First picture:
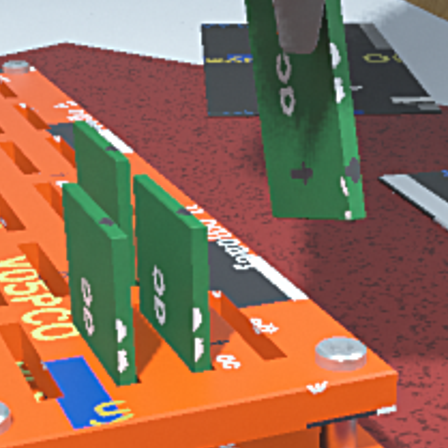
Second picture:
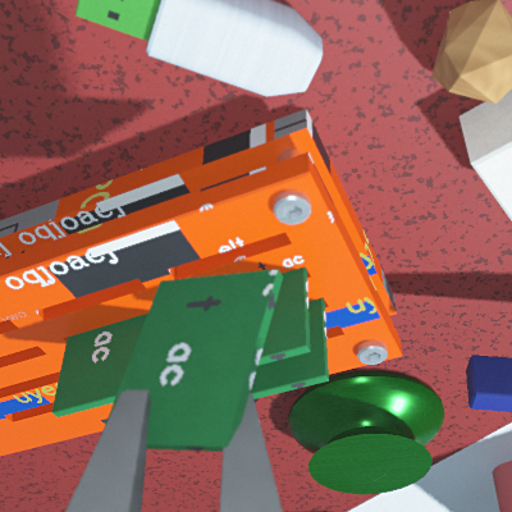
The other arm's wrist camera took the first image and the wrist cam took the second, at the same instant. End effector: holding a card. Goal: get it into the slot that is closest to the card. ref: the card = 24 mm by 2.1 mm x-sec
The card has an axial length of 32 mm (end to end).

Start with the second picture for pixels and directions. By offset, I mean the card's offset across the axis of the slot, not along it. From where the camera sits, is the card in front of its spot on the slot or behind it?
in front
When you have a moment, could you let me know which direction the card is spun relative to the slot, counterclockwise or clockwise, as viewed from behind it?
Counterclockwise
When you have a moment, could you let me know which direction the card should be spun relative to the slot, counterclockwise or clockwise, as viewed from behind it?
Clockwise
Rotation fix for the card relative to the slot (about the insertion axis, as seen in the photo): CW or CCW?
CW
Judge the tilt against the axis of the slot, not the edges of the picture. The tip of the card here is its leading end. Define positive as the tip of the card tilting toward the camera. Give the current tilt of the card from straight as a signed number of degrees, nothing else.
9
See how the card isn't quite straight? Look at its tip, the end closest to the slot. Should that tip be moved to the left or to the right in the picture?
Left
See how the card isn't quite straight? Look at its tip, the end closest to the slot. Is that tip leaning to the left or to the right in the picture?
Right
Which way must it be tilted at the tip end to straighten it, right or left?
left
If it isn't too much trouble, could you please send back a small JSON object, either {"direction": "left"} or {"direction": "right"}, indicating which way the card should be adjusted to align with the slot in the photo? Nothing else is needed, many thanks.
{"direction": "right"}
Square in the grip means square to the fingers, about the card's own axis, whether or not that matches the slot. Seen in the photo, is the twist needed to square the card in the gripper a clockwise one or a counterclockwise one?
It's a clockwise twist.
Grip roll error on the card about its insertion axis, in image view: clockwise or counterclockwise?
counterclockwise
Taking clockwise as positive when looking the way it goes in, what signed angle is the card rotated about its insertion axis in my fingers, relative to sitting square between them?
-27°
